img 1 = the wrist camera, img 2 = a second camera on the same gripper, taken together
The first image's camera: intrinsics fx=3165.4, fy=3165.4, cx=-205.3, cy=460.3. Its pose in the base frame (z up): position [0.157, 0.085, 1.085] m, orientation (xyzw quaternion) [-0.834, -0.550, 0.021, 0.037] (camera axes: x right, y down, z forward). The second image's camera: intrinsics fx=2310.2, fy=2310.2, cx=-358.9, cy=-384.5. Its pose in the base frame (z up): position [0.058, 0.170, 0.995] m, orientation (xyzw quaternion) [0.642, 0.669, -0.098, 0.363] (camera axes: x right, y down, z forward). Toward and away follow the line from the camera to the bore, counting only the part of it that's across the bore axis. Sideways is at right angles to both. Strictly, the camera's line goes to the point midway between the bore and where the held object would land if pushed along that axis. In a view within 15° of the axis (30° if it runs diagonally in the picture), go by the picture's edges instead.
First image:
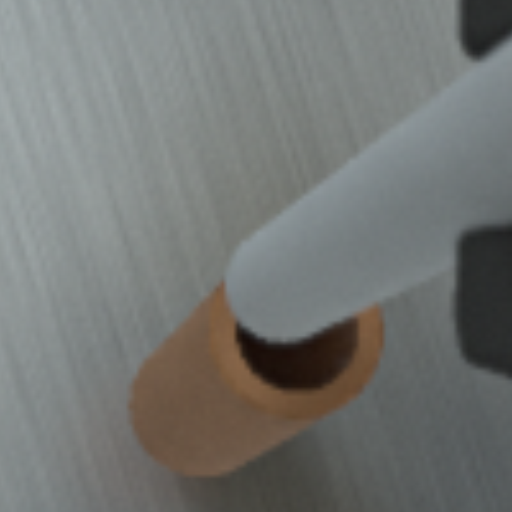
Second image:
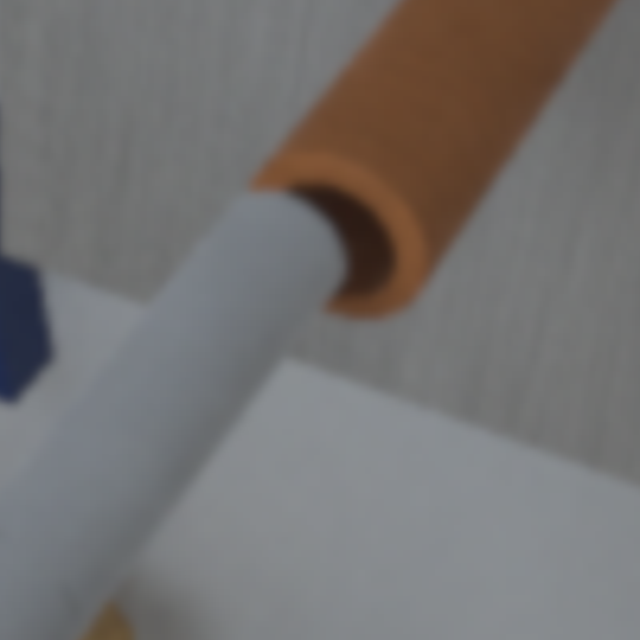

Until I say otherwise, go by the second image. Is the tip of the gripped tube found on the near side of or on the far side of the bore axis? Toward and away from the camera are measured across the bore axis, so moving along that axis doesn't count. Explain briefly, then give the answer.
Tip at (284, 244), bore at (331, 240)
Gap along the axis ≈ 5.3 mm
Pushed straight in, it lands at (321, 197)
Its miss has a component of 27.4 px to the near side
Scale that way ≈ 12.57 px/mm
Offset = 27.4 / 12.57 = 2.2 mm
Answer: near side

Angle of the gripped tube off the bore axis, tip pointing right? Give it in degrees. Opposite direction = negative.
0

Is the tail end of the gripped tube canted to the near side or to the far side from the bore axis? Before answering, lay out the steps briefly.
Tip at (284, 244)
30 mm back along its center line: (21, 583)
If it were straight, that would be at (33, 570)
The difference has a component of 18.2 px to the far side
At about 12.94 px/mm, that's 18.2 / 12.94 = 1.4 mm
Its tail end leans asin(1.4 / 30) = 3° that way, so its tip points to the near side
Answer: far side
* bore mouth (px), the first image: (297, 331)
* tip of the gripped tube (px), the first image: (283, 284)
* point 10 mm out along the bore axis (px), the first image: (323, 310)
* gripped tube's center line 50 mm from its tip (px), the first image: (446, 184)
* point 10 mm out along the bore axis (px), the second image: (262, 332)
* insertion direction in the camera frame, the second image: [0.61, -0.34, 0.72]
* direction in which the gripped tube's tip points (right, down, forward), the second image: [0.62, -0.37, 0.69]
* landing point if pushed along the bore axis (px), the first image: (269, 295)

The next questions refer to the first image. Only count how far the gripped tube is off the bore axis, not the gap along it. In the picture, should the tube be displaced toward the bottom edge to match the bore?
Yes

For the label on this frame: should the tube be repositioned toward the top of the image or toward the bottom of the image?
Bottom
